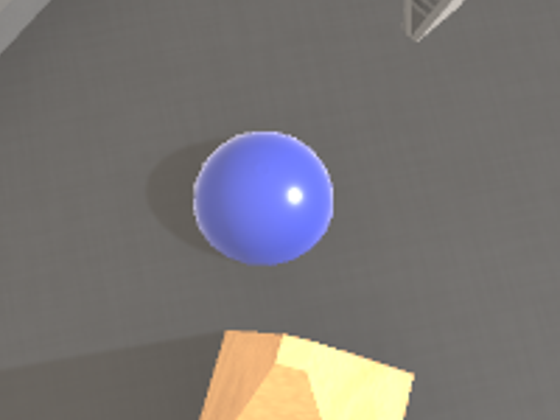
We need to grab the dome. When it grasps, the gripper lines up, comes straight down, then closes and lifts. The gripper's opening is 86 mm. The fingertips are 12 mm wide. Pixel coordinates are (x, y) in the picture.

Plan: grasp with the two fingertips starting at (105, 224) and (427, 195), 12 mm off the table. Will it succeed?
No
